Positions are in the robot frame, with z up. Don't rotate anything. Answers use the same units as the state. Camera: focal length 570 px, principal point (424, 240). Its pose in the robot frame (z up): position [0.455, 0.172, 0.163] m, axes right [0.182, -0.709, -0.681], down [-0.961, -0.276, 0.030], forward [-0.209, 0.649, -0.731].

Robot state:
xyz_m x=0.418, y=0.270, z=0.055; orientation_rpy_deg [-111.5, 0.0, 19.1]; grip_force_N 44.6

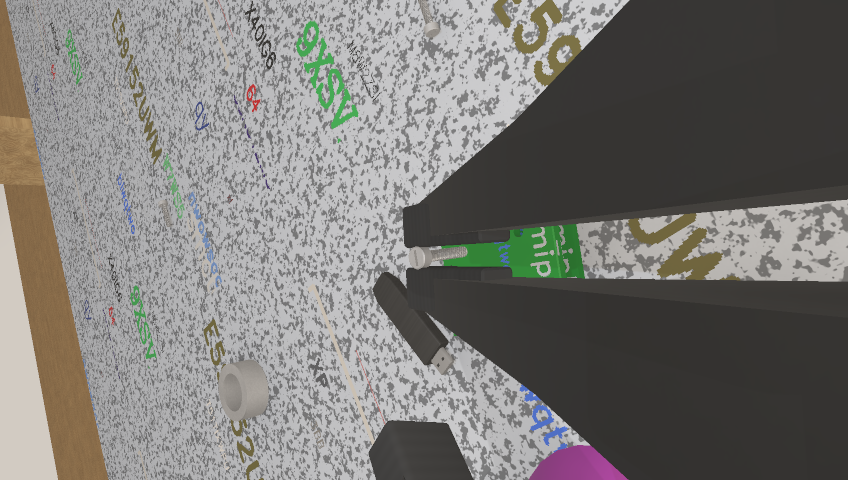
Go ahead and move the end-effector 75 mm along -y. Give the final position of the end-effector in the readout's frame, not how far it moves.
x=0.418, y=0.195, z=0.055
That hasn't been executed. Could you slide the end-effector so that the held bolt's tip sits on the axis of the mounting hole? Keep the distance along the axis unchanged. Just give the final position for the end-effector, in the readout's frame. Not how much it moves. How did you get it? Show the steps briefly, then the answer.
Now at x=0.418, y=0.270, z=0.055
Move by x=0.005, y=0.002, z=0.000
x: 0.418 + 0.005 = 0.423
y: 0.270 + 0.002 = 0.272
z: 0.055 + 0.000 = 0.055
Answer: x=0.423, y=0.272, z=0.055
